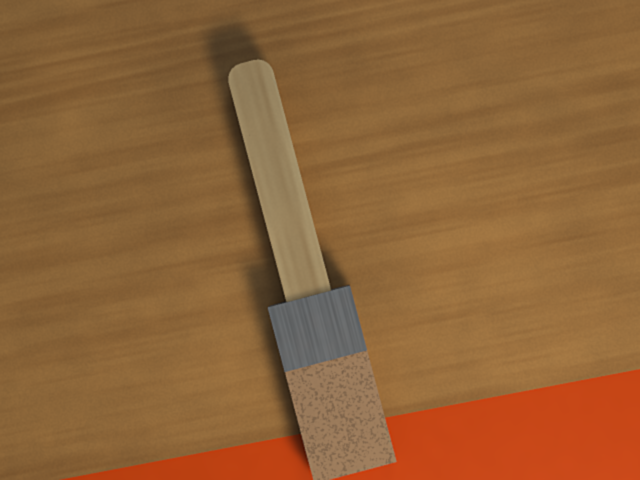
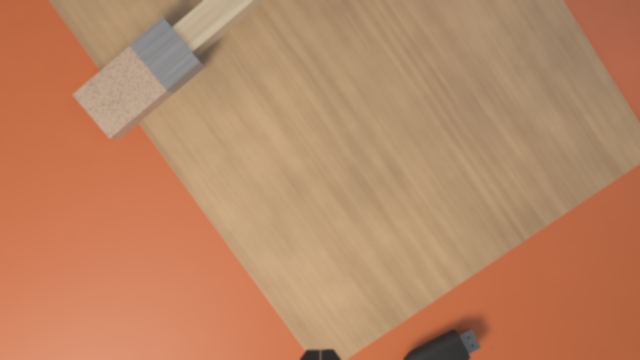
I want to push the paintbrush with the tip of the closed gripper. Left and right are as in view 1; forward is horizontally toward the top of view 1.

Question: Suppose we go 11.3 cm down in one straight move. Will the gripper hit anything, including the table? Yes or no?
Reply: No
